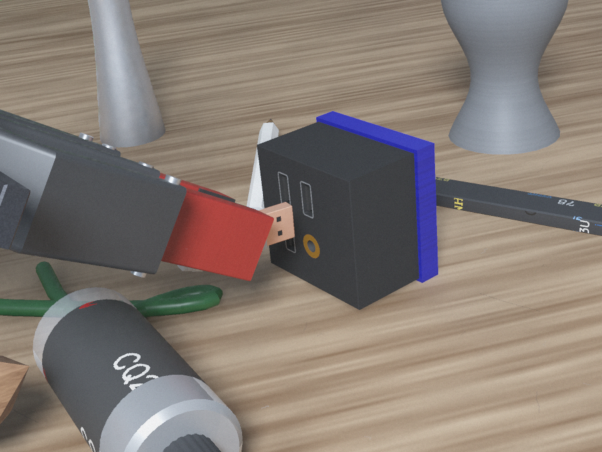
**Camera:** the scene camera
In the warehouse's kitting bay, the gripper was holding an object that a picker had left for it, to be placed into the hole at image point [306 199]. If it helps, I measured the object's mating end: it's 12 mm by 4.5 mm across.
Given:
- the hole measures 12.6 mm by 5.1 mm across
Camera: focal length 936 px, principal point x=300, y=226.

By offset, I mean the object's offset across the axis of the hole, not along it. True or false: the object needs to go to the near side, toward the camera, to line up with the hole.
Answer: False
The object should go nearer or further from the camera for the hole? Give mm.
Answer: Further, 3.4 mm.
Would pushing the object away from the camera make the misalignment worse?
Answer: No
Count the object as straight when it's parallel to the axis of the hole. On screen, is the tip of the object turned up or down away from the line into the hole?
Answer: down
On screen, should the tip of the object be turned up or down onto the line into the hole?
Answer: up
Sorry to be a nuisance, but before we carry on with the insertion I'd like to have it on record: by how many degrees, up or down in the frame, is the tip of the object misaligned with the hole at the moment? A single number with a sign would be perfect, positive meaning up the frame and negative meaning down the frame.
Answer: -5°
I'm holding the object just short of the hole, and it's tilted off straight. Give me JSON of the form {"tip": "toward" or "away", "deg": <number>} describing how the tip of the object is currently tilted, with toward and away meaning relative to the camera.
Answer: {"tip": "toward", "deg": 7}
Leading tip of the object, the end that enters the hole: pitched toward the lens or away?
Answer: Toward the lens
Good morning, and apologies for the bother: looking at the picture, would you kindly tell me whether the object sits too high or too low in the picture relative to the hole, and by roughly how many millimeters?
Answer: Too low, by 4.0 mm
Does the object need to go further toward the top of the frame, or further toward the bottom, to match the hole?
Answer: Further toward the top
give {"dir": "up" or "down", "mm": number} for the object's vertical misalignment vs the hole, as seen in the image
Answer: {"dir": "down", "mm": 4.0}
